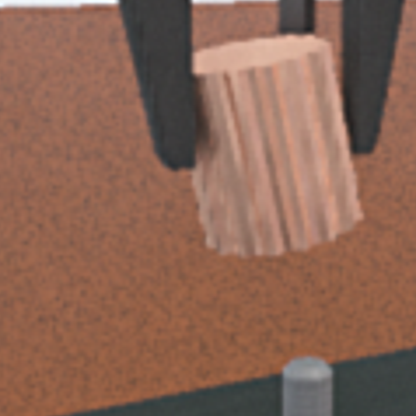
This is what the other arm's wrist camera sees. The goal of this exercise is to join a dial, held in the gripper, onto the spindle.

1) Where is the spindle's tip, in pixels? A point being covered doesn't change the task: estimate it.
(307, 362)
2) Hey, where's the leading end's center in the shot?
(284, 227)
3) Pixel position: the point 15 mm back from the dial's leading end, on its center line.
(262, 121)
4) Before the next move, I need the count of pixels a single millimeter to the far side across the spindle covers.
2.5
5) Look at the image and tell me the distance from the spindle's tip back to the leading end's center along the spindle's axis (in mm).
18.6 mm
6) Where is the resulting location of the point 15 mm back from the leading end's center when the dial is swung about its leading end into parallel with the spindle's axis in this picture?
(283, 117)
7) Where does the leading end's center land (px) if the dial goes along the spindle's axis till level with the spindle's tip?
(286, 355)
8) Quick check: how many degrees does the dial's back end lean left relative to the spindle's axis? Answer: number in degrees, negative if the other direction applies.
+10
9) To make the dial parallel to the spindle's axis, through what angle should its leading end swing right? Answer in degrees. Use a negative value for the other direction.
-10
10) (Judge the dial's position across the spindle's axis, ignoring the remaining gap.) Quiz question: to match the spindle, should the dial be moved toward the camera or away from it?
Toward it
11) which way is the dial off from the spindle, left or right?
left
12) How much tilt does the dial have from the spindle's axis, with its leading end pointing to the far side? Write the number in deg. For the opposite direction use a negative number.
+5
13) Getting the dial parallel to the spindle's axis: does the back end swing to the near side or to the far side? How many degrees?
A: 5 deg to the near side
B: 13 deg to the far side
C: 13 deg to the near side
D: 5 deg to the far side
D
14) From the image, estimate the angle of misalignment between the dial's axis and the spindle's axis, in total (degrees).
12 deg
